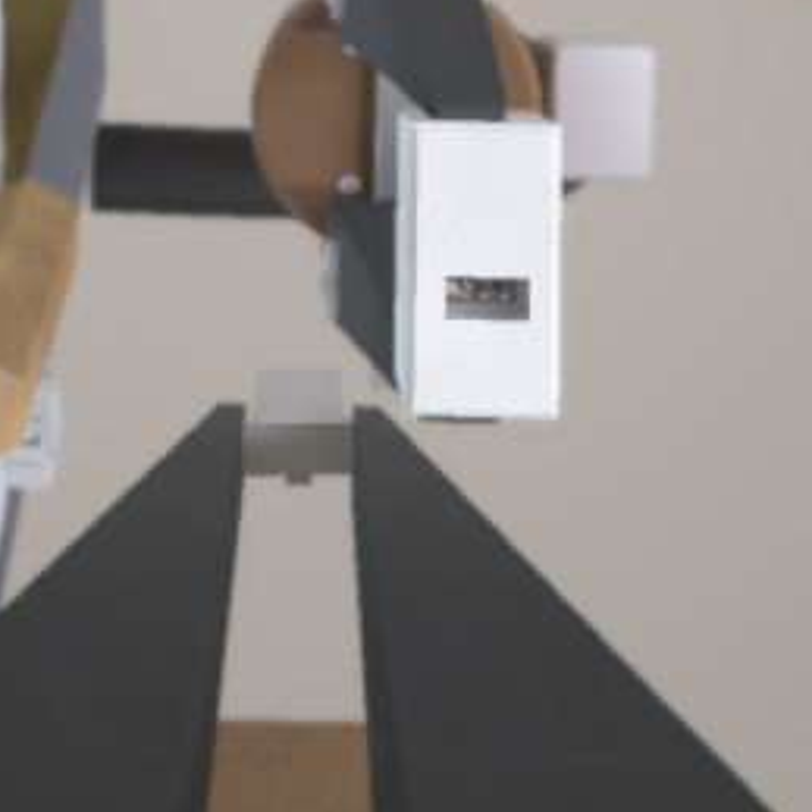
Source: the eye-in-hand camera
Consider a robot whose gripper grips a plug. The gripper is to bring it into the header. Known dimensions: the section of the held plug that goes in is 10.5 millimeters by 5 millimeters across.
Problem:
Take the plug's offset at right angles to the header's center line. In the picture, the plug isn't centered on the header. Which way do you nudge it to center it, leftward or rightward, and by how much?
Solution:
Rightward, 26.5 mm
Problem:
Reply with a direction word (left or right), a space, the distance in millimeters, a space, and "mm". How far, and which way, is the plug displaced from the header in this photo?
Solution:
left 26.5 mm
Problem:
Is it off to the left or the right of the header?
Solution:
left
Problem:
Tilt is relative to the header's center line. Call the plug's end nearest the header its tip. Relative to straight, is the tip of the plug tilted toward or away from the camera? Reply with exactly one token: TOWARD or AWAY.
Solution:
AWAY
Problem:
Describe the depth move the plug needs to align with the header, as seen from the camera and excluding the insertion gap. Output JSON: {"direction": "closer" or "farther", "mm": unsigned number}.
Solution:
{"direction": "closer", "mm": 4.8}
